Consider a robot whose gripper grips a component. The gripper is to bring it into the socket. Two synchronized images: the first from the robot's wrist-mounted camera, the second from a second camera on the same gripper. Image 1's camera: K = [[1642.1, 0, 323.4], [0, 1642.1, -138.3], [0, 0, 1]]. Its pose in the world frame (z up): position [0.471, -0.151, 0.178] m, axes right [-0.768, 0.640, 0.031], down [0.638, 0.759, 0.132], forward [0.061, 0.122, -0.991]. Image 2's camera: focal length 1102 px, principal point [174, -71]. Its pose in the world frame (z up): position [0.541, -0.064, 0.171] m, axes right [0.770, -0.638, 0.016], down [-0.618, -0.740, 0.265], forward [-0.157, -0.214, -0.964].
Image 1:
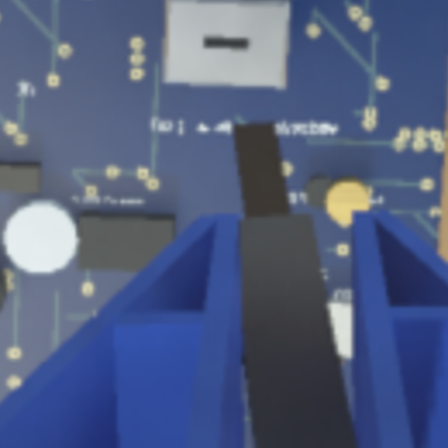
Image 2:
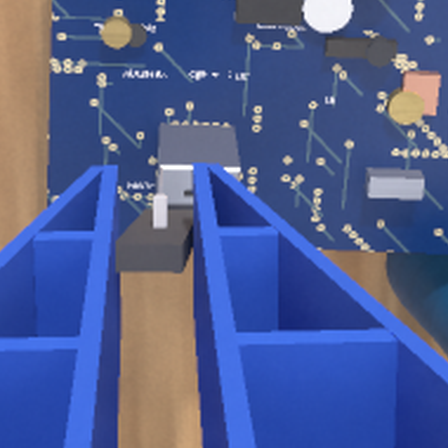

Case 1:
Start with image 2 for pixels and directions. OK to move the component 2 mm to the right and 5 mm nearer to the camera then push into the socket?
Not yet. That move goes the wrong way. Tilt the component's tail end 5° to the right and 23° further from the camera, pivoting on its tip. Roll it 4° clockwise, as seen from its tail end. Shift the component 2 mm to the right and 5 mm further from the camera. Then push it straight in.

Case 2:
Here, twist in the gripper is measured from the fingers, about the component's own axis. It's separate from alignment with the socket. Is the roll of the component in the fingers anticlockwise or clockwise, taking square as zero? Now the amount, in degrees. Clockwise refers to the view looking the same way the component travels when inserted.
clockwise, 1°
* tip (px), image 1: [253, 125]
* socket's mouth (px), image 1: [225, 42]
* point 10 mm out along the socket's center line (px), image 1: [222, 71]
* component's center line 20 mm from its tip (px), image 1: [281, 297]
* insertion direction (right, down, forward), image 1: [-0.03, -0.13, 0.99]
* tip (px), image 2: [182, 206]
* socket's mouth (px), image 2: [198, 193]
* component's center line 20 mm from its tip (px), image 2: [166, 229]
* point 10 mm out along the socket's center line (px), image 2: [201, 232]
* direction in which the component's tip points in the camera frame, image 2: [0.09, 0.12, 0.99]
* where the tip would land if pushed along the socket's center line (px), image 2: [180, 165]
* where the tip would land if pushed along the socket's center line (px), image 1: [255, 89]

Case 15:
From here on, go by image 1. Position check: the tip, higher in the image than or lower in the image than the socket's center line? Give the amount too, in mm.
lower, 4 mm

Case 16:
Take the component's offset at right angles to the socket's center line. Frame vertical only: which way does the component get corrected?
Toward the top
